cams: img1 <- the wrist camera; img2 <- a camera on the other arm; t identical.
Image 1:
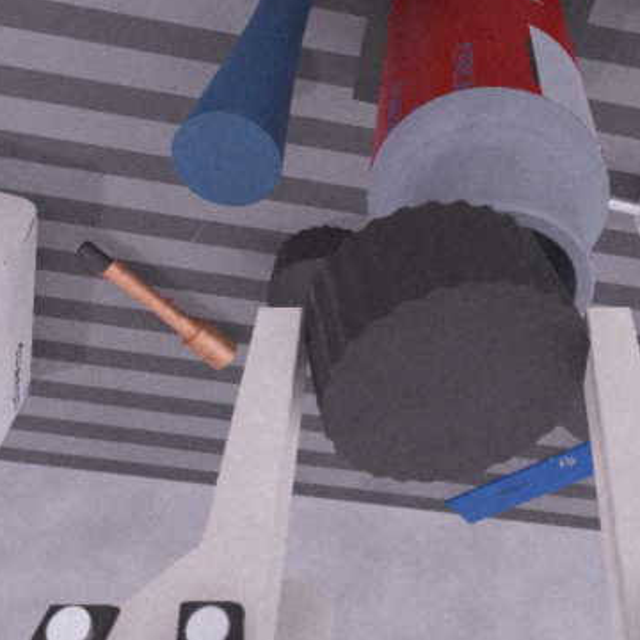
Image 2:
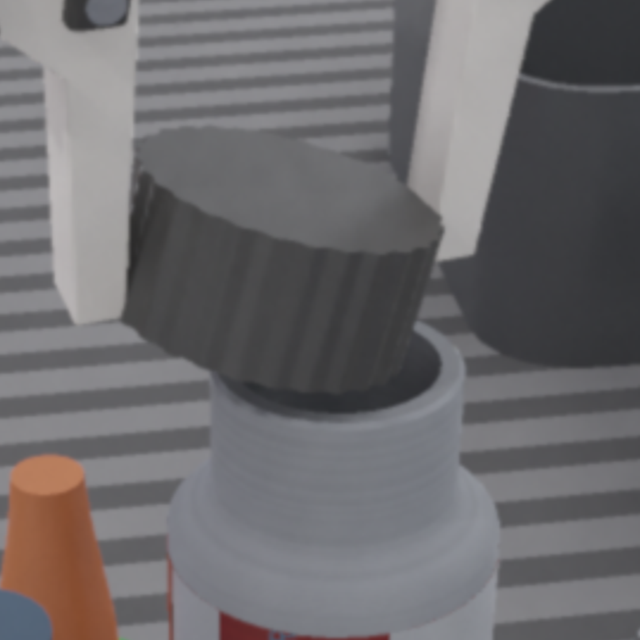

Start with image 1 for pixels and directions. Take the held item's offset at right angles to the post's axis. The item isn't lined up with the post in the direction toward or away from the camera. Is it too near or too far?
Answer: Too near
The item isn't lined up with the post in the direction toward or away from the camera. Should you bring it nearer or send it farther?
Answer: Farther
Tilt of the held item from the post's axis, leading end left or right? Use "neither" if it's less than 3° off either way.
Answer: left
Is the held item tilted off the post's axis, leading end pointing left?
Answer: yes
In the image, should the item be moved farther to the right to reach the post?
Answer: Yes
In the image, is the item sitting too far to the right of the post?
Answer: No
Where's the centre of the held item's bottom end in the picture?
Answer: (428, 306)
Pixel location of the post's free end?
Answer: (494, 290)
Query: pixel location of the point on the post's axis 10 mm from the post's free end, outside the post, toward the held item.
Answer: (497, 331)
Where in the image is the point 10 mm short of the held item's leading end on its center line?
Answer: (444, 349)
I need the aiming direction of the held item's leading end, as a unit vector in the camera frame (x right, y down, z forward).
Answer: [-0.26, -0.62, 0.74]
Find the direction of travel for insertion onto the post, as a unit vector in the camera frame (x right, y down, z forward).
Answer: [0.00, -0.64, 0.77]
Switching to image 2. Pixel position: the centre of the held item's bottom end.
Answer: (253, 320)
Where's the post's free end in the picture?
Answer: (337, 361)
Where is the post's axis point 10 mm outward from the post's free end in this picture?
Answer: (339, 292)
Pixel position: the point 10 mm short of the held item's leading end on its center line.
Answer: (273, 249)
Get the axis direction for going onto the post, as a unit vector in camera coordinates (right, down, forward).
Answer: [0.02, 0.85, 0.53]
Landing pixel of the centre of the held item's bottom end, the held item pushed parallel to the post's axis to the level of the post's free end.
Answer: (253, 367)
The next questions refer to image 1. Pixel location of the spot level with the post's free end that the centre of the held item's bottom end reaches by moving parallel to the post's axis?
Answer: (428, 278)
